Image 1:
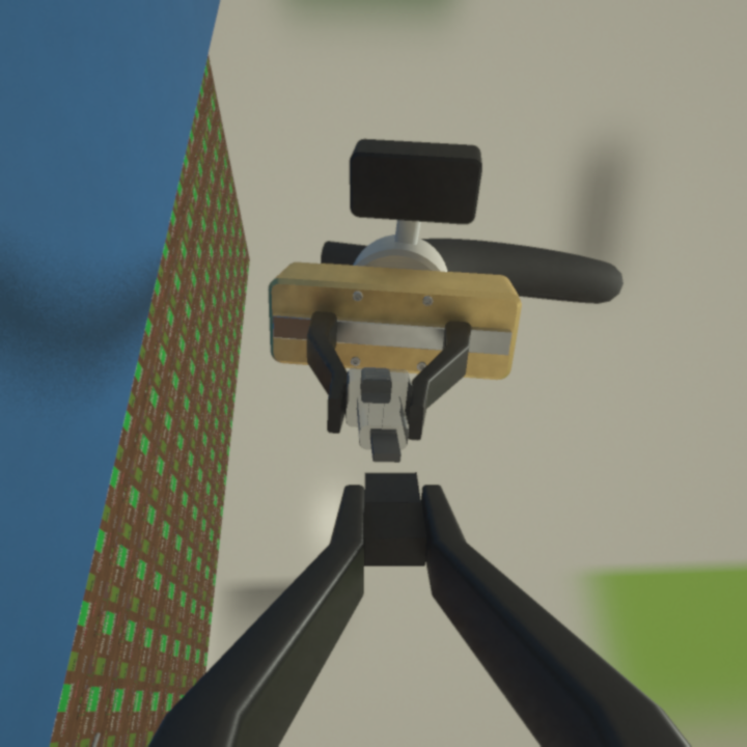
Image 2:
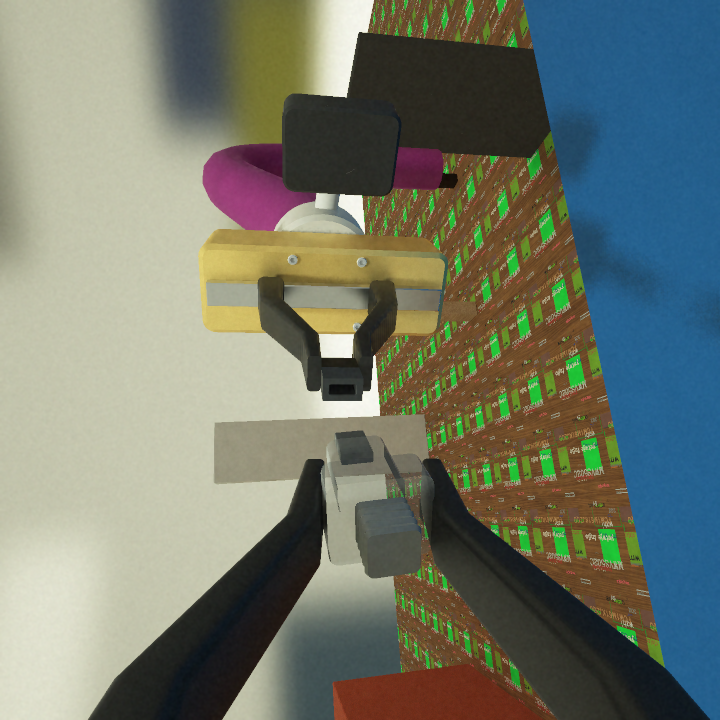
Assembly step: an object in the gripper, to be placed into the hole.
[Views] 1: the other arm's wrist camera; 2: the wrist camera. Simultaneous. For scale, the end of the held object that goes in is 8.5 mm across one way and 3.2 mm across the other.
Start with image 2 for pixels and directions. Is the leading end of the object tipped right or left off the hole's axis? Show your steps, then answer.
Leading end at (349, 436)
50 mm back along its center line: (389, 540)
If it were straight, that would be at (374, 545)
The difference has a component of 15.1 px right
At about 5.13 px/mm, that's 15.1 / 5.13 = 2.9 mm
Its back end leans asin(2.9 / 50) = 3° that way, so its leading end points left
Final answer: left
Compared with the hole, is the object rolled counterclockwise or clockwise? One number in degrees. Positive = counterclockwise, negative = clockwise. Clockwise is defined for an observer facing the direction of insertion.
4
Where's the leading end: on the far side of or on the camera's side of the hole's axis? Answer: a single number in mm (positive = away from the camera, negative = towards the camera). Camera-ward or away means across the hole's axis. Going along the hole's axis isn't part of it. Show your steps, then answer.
Image 2: leading end at (349, 436), hole at (342, 389)
Image 1: leading end at (387, 458), hole at (390, 485)
Let g be the gap along the axis, d the offset away from image 2's camera, and s the offset to the right in image 2
s ≈ -1.6 mm
In image 2 it looks 13.4 mm out along the axis: 0.35 g + 0.94 d + 0.01 s = 13.4
In image 1 it looks 7.9 mm out along the axis: 0.59 g - 0.76 d + 0.27 s = 7.9
Solving: g = 22.0 mm, d = 6.1 mm
Final answer: 6.1
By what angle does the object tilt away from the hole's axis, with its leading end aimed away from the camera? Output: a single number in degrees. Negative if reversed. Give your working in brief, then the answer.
Leading end at (349, 436)
50 mm back along its center line: (389, 540)
If it were straight, that would be at (374, 545)
The difference has a component of 1.4 px towards the camera
At about 4.31 px/mm, that's 1.4 / 4.31 = 0.3 mm
Its back end leans asin(0.3 / 50) = 0° that way
Final answer: 0
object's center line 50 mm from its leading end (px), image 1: (375, 383)
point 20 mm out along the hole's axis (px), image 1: (387, 443)
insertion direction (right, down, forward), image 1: [0.01, 0.41, -0.91]
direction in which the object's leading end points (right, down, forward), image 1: [0.07, 0.43, -0.90]
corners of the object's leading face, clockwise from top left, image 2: (334, 432), (362, 430), (363, 439), (335, 442)
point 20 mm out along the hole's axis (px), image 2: (349, 413)
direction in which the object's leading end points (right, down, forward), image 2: [-0.18, -0.27, 0.95]
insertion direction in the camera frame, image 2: [-0.12, -0.29, 0.95]
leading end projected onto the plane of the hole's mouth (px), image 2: (342, 407)
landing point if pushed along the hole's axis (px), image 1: (390, 505)
